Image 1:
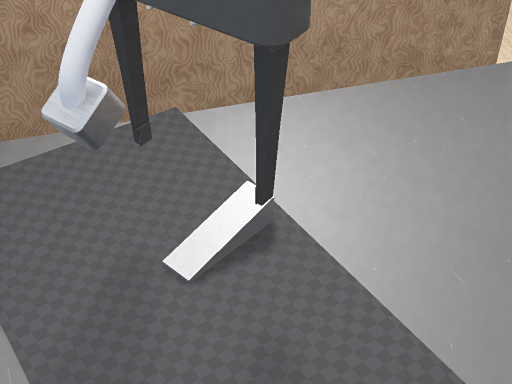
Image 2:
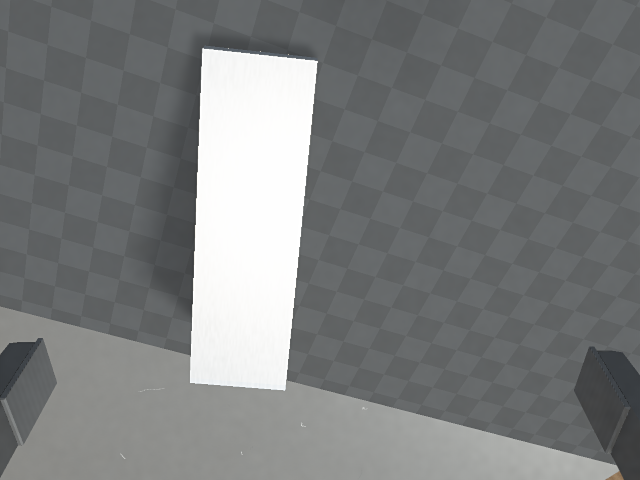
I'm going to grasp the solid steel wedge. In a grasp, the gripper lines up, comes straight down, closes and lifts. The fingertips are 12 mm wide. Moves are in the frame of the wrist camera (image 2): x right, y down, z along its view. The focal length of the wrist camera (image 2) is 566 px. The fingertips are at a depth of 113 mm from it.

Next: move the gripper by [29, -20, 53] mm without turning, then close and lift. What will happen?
A finger hits the solid steel wedge on the way in.

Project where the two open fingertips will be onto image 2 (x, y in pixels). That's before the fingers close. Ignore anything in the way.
[235, 253] and [595, 258]

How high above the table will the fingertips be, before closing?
0 mm

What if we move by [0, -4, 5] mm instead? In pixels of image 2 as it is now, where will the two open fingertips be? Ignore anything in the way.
[62, 337] and [569, 344]
